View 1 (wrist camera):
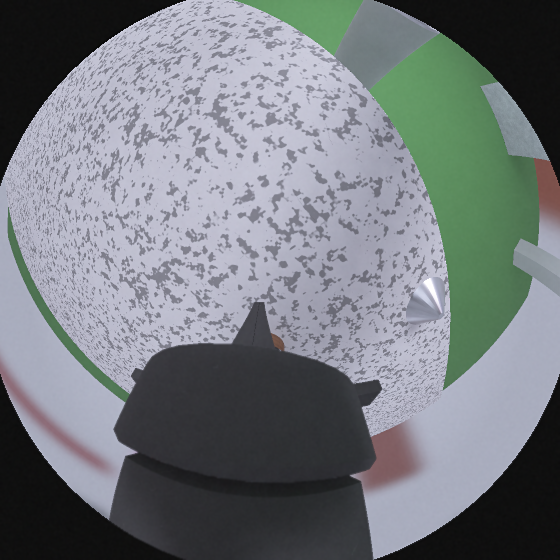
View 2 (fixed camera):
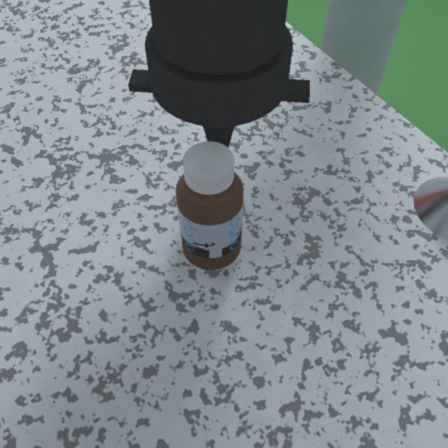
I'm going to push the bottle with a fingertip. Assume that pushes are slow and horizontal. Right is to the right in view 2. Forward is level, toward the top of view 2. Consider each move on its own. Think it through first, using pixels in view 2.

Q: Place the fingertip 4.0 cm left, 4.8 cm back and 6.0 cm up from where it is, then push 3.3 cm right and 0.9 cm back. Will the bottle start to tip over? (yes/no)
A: Center of mass: (210, 211)
Path: (147, 155) to (205, 167)
The push is 7.7 cm up, and the edge of the base is 2.0 cm past the center of mass.
Tipping takes table friction over about 0.3, and most tables have more.
Answer: yes

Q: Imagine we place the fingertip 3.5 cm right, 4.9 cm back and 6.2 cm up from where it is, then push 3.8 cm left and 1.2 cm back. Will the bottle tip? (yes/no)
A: Center of mass: (210, 211)
Path: (280, 155) to (213, 171)
The push is 7.9 cm up, and the edge of the base is 2.0 cm past the center of mass.
Tipping takes table friction over about 0.3, and most tables have more.
Answer: yes
